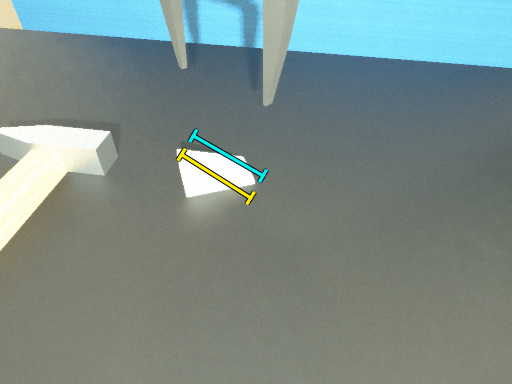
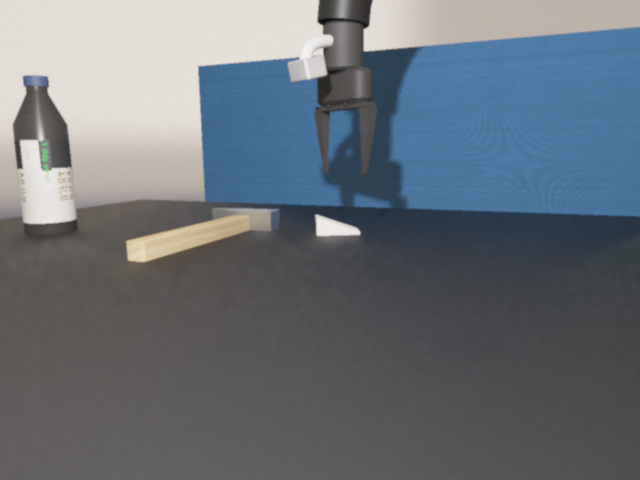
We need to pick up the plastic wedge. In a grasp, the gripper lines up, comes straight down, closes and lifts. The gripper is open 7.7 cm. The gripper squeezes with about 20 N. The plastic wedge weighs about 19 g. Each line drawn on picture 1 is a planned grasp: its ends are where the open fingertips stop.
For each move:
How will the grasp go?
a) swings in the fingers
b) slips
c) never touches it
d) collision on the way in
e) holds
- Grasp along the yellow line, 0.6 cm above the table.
e
